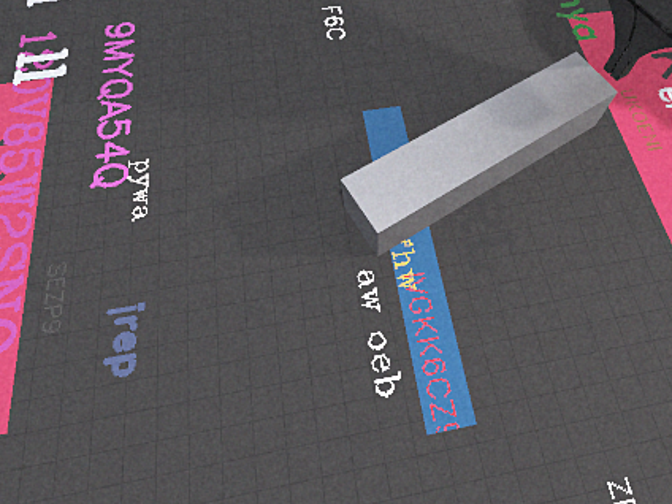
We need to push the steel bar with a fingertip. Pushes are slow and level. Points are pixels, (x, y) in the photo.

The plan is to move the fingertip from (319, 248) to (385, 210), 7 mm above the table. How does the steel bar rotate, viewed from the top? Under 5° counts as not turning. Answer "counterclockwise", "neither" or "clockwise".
neither
